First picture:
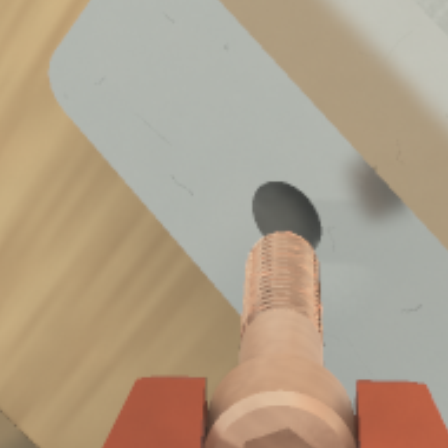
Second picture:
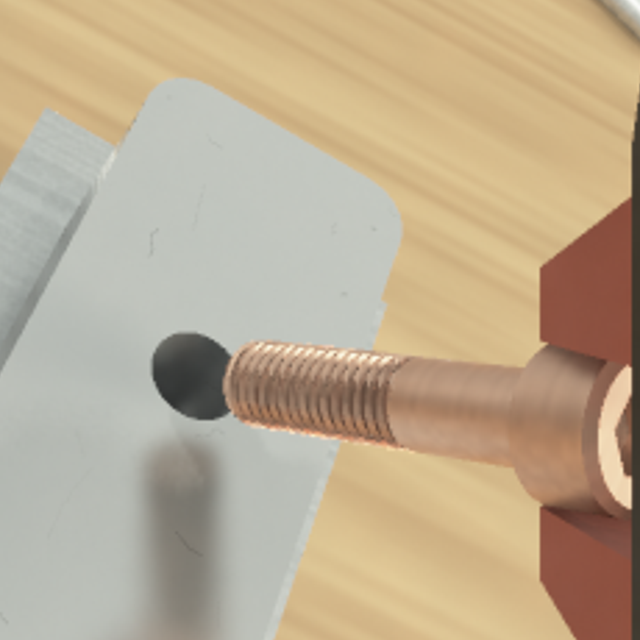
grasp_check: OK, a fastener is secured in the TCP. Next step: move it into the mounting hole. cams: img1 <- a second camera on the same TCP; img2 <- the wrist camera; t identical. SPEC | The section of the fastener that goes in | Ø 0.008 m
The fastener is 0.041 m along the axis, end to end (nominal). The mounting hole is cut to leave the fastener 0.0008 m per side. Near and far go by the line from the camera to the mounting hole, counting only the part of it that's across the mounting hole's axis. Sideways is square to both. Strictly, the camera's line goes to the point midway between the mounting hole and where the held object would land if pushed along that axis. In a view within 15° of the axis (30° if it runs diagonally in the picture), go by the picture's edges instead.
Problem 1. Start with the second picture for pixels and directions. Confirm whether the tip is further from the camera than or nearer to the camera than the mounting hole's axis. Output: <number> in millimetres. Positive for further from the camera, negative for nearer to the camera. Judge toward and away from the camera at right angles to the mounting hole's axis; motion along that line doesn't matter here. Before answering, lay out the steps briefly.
The second picture: tip at (254, 382), mounting hole at (196, 375)
The first picture: tip at (282, 265), mounting hole at (286, 218)
Let g be the gap along the axis, d the offset away from the second picture's camera, and s the offset to the right in the second picture
s ≈ 4.4 mm
In the second picture it looks 3.0 mm out along the axis: 0.59 g + 0.8 d - 0.02 s = 3.0
In the first picture it looks 3.5 mm out along the axis: 0.71 g - 0.16 d - 0.69 s = 3.5
Solving: g = 8.6 mm, d = -2.5 mm
Final answer: -2.5

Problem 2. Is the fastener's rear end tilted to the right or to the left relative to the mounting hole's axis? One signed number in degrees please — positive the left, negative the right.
-33

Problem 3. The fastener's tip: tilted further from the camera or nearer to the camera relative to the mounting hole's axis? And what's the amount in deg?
Further, 10°
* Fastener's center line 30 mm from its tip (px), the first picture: (280, 400)
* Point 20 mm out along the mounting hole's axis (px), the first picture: (182, 308)
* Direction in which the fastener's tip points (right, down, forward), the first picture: [0.02, -0.15, 0.99]
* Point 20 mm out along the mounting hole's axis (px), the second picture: (286, 272)
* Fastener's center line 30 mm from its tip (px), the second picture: (518, 417)
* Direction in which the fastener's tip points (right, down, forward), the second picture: [-0.64, 0.00, 0.77]
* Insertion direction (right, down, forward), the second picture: [-0.38, 0.53, 0.76]
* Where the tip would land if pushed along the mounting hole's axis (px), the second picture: (216, 422)
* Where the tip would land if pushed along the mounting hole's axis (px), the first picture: (323, 227)
